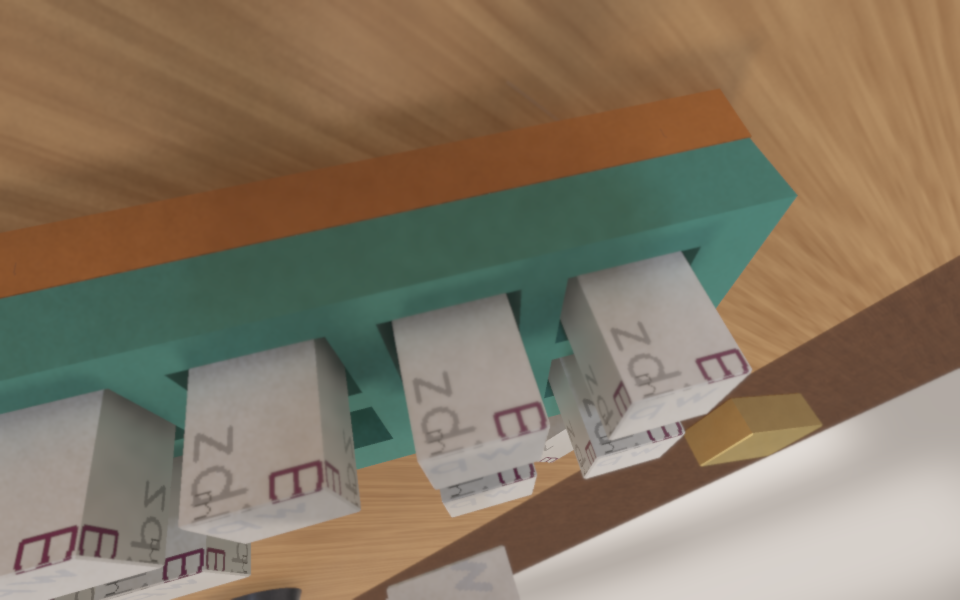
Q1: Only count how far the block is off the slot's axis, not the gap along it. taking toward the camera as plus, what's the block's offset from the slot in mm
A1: +15 mm

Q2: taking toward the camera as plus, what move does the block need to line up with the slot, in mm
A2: -15 mm

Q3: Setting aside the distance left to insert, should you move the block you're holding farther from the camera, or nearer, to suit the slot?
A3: Farther

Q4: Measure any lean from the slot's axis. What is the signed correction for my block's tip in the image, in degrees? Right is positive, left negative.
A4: 3°

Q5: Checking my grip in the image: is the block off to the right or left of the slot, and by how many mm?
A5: Right, 17 mm
